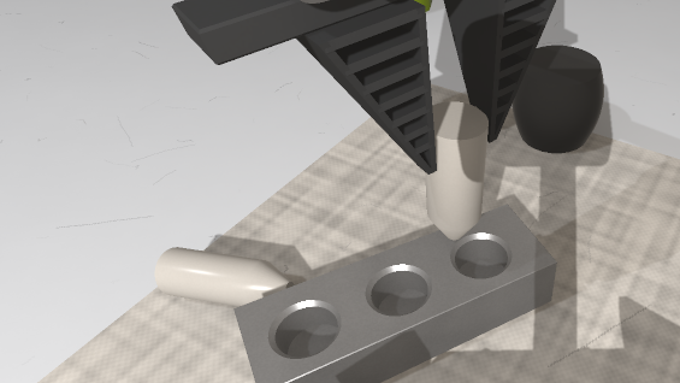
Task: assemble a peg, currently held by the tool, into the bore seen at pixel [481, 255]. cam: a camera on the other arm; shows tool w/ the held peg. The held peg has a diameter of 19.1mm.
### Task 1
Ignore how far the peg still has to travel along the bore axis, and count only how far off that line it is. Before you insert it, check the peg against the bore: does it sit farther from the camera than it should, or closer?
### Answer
Farther

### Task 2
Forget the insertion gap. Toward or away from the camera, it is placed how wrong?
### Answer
Too far away from the camera

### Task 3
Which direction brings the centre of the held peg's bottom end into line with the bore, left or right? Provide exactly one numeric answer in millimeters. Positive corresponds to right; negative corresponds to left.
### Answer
9.3

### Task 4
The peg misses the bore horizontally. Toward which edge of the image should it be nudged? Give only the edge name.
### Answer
right

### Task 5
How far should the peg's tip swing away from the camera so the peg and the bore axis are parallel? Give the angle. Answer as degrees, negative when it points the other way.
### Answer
-1

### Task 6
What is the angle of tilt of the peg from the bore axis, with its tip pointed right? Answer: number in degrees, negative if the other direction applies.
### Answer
-5

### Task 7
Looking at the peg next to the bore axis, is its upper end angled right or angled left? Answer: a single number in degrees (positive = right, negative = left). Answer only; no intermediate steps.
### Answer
5
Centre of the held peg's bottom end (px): (454, 234)
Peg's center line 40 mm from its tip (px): (455, 141)
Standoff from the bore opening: 2.6 mm
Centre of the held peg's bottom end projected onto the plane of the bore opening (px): (454, 239)
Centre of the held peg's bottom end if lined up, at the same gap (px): (481, 250)
